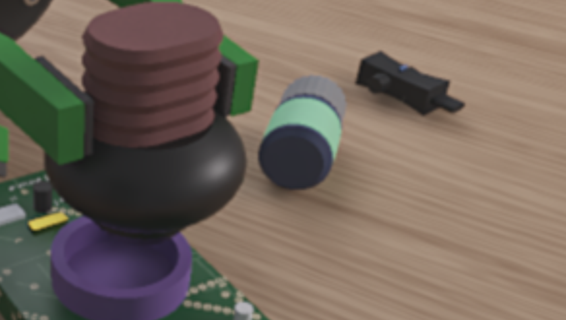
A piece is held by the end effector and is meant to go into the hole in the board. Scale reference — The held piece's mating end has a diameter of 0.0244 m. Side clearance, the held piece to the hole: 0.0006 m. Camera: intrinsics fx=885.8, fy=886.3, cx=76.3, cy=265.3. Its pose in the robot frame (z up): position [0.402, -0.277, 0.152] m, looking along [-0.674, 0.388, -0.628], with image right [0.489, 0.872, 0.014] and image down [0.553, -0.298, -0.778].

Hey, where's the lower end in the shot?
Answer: (139, 220)
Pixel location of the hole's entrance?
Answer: (121, 251)
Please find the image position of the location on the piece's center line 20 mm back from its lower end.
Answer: (145, 140)
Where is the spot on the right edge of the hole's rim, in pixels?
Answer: (179, 255)
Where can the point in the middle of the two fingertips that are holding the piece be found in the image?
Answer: (161, 110)
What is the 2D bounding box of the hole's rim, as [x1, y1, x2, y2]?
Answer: [64, 217, 178, 288]
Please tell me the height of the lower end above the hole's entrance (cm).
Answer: 0.70 cm
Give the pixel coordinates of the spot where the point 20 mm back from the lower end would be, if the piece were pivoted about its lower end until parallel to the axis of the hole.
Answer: (145, 140)
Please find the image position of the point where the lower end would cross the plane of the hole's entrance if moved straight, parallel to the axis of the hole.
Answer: (138, 245)
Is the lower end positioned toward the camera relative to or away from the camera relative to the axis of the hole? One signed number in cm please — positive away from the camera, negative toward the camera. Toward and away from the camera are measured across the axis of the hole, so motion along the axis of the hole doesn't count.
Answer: 0.26
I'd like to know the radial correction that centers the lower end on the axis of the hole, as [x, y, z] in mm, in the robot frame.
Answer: [0.1, -4.5, 0.0]
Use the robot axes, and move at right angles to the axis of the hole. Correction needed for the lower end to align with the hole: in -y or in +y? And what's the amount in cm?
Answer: -y, 0.45 cm
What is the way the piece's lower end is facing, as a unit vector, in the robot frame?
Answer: [0.00, 0.00, -1.00]
